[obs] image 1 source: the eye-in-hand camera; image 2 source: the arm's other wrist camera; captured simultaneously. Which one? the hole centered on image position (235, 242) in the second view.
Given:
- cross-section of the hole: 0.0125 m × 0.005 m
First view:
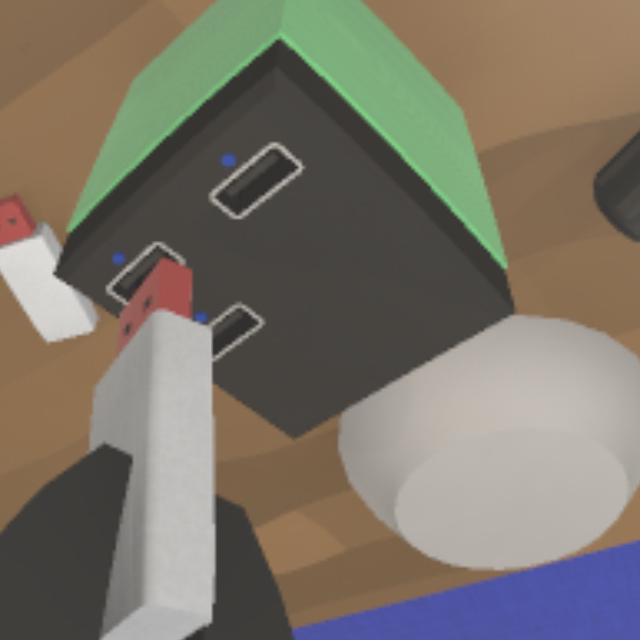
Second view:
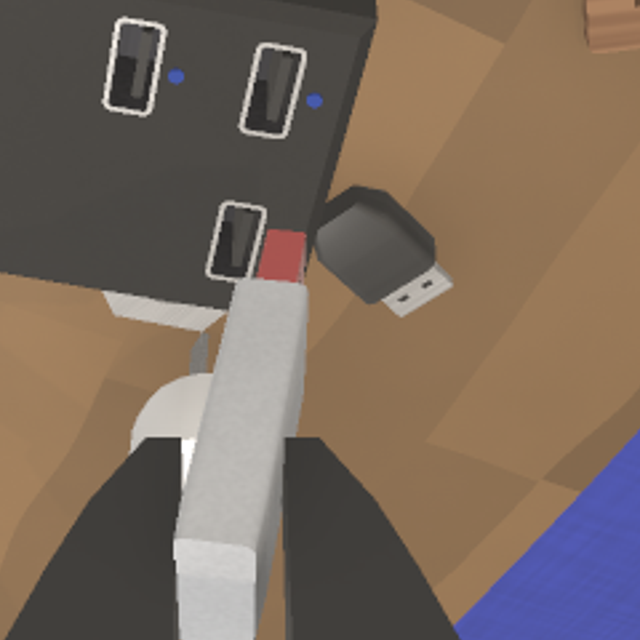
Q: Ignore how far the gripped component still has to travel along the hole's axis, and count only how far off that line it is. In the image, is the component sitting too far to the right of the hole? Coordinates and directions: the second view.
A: Yes
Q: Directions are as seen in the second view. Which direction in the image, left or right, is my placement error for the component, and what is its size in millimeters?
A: Right, 6.4 mm
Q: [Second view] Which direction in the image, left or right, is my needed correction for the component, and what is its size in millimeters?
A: Left, 6.4 mm
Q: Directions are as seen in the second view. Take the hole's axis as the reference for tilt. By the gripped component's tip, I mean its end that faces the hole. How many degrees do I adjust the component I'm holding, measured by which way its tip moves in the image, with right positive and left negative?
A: -7°
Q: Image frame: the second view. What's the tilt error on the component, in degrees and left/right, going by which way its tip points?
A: 7° right
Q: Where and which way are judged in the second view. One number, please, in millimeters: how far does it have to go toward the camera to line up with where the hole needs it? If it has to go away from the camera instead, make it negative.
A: -11.8 mm
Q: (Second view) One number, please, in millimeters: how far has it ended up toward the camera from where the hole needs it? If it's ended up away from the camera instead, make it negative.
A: +11.8 mm
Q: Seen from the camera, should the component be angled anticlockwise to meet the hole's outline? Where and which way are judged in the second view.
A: No
